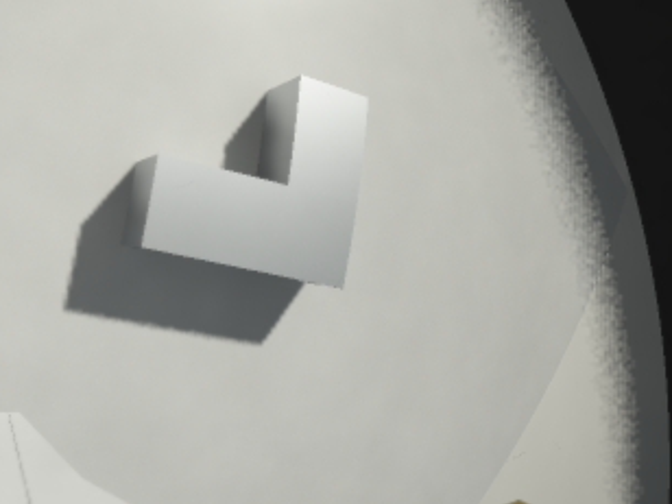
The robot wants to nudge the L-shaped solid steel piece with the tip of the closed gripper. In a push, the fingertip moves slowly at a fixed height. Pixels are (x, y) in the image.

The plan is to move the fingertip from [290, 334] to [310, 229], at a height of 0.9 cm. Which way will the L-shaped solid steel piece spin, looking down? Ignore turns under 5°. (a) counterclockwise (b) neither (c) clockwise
a
